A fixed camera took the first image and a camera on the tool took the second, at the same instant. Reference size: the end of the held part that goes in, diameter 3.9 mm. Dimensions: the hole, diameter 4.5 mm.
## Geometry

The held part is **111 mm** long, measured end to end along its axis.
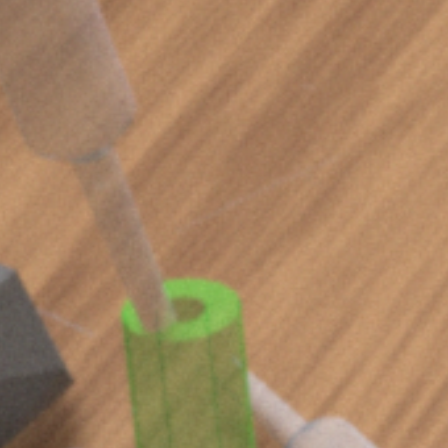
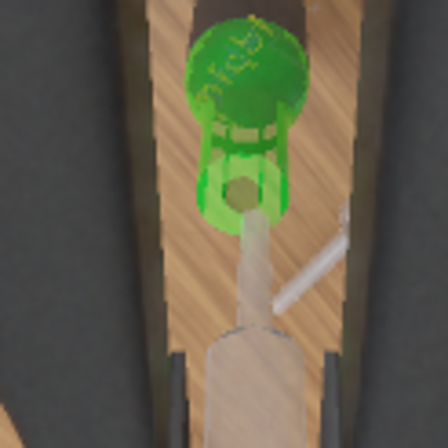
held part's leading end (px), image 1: (158, 321)
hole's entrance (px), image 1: (180, 309)
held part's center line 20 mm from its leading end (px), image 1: (88, 144)
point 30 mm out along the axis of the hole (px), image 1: (148, 7)
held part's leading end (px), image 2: (254, 219)
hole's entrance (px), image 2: (242, 194)
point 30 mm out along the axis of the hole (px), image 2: (238, 329)
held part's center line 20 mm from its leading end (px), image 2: (254, 342)
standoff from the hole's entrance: 0.05 cm
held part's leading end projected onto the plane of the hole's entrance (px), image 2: (255, 217)
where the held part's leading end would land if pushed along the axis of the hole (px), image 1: (158, 326)
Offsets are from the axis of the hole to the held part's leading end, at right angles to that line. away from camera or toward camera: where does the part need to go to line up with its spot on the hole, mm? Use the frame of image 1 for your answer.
away from camera, 2.5 mm
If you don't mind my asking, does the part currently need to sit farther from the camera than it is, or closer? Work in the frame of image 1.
farther
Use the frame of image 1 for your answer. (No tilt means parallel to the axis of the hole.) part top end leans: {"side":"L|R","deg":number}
{"side":"L","deg":12}
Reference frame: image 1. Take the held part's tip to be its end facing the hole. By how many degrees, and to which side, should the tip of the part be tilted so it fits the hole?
12° to the left
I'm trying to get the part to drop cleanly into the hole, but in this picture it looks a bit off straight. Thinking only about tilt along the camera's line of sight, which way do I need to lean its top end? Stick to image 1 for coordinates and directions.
Away from the camera
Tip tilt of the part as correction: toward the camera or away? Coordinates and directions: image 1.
As correction, the tip should be tilted 6° toward the camera.
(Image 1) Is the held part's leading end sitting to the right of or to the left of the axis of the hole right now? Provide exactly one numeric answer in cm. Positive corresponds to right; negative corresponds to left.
-0.21
